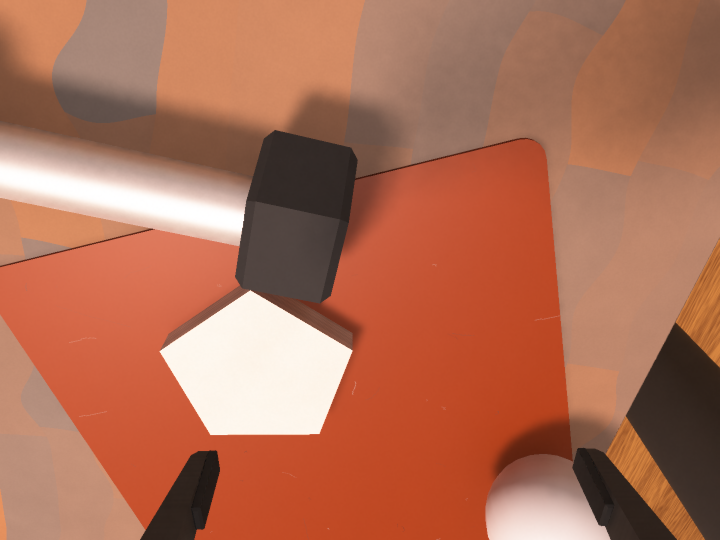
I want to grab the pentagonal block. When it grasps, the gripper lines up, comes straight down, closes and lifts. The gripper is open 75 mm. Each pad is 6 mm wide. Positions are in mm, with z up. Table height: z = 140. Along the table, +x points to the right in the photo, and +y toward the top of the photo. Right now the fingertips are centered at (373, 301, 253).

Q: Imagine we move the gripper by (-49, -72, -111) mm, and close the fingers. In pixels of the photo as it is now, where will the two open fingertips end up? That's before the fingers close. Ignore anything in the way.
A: (182, 384) and (347, 383)

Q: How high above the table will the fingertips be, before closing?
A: 2 mm

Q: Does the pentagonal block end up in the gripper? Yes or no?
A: Yes
